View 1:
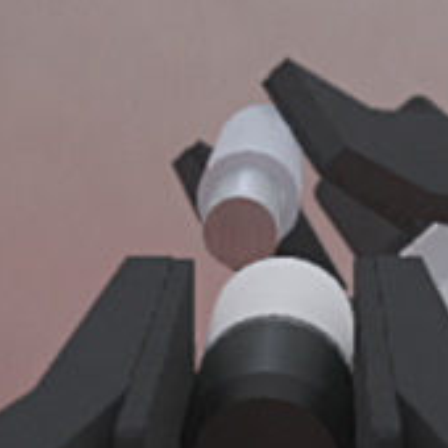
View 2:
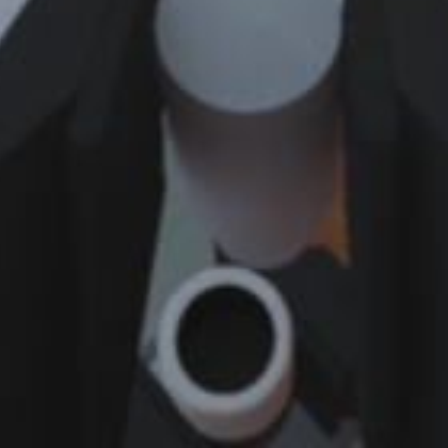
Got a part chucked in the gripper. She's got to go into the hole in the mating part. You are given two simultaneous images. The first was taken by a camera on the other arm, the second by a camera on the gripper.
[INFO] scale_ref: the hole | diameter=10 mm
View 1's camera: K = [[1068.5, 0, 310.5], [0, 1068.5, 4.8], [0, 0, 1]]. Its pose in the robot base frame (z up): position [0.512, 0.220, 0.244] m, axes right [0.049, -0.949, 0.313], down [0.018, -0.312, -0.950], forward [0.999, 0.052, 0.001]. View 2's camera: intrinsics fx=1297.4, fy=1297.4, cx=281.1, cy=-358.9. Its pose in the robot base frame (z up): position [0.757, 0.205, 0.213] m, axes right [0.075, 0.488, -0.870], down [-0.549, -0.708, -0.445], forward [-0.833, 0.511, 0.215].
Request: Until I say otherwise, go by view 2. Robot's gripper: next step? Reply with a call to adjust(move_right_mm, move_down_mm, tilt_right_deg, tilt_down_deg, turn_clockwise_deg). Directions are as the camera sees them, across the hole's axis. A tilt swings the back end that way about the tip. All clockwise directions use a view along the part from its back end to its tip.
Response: adjust(-4.2, 4.6, 0, 0, 0)
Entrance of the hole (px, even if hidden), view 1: (283, 323)
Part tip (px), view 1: (240, 232)
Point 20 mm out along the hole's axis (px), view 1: (292, 247)
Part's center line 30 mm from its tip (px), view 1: (258, 159)
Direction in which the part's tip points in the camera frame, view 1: [-0.02, 0.14, -0.99]
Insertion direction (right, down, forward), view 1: [-0.03, 0.14, -0.99]
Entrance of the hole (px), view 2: (225, 338)
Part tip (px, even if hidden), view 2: (262, 213)
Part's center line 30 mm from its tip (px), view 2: (252, 74)
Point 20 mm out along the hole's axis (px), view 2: (214, 281)
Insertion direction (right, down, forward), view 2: [0.01, 0.65, 0.76]
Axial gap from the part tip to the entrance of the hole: 23 mm
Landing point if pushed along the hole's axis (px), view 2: (268, 287)
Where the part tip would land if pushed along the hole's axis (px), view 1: (217, 317)
